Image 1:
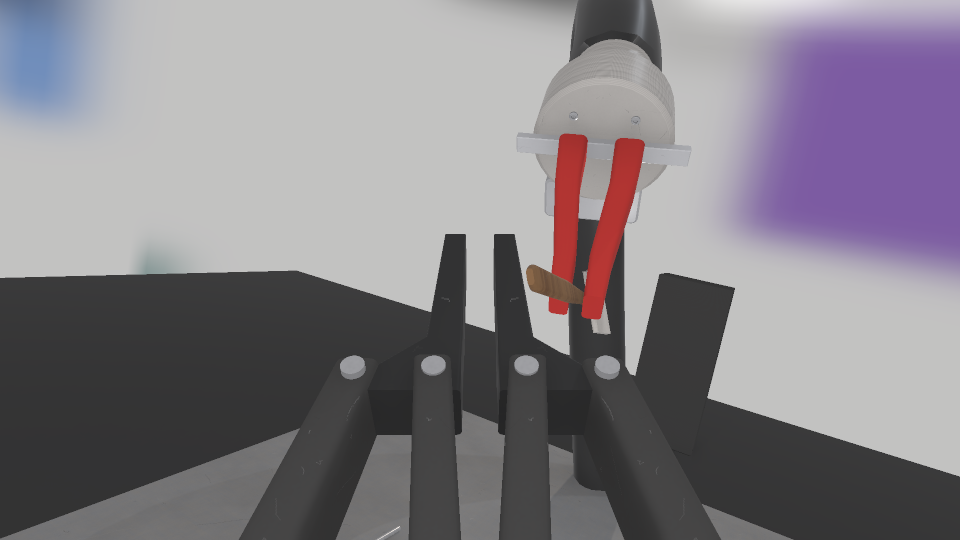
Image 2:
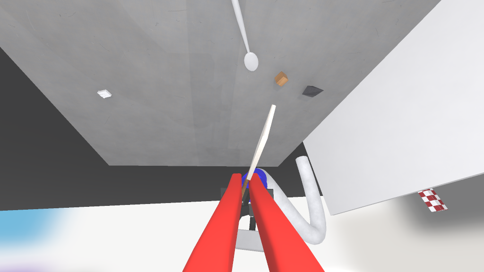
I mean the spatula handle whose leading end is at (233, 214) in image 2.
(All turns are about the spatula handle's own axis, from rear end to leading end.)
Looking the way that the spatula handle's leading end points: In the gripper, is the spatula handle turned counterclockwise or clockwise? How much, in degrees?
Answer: 17° clockwise
